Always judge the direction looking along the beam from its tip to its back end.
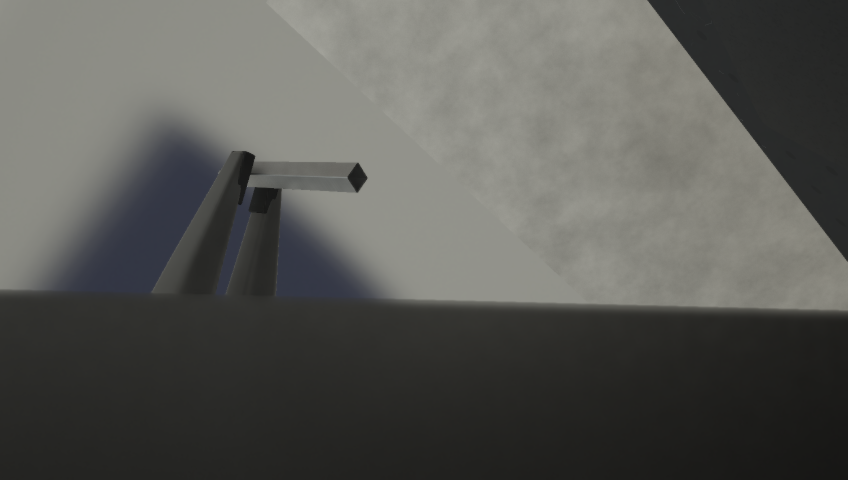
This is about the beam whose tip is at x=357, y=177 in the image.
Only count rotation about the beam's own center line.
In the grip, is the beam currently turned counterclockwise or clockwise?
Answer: clockwise
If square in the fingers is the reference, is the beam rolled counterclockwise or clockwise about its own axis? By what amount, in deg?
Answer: 26° clockwise
